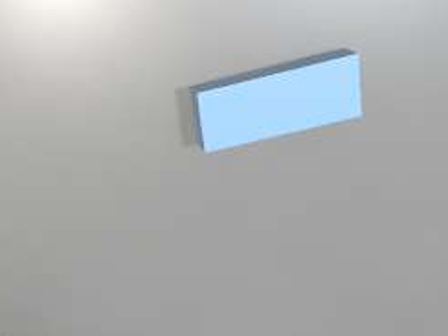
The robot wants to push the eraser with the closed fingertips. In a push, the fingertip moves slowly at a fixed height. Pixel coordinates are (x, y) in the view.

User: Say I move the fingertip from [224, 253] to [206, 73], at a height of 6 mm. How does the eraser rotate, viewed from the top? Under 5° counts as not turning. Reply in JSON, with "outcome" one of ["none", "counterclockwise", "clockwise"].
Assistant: {"outcome": "clockwise"}
